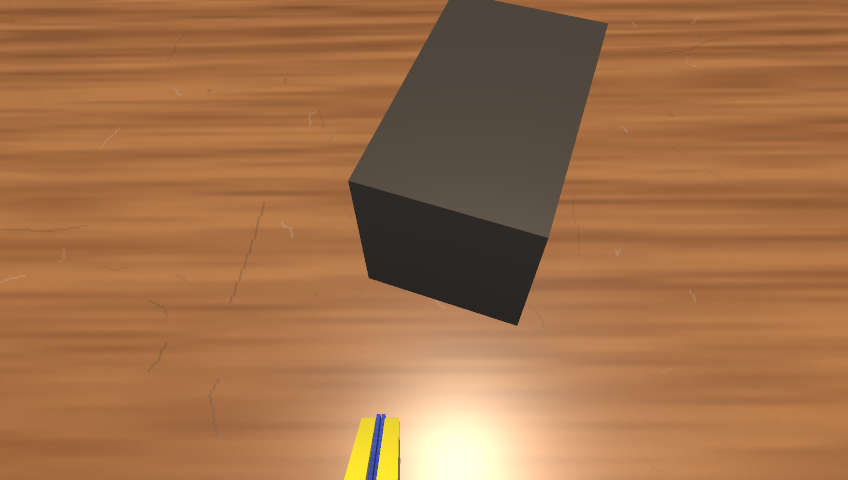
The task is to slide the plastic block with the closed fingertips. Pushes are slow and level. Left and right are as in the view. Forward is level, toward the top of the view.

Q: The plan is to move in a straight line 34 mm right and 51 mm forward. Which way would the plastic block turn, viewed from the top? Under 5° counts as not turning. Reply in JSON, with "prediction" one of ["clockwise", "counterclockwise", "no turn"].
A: {"prediction": "counterclockwise"}

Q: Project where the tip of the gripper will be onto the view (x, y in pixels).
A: (521, 227)

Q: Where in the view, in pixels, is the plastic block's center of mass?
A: (484, 155)

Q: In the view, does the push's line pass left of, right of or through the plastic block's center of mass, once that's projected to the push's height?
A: Right of it

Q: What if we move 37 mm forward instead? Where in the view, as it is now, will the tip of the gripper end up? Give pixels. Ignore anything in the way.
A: (388, 274)

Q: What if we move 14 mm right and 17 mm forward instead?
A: (445, 355)

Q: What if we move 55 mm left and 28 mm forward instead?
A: (156, 308)

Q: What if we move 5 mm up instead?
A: (380, 427)
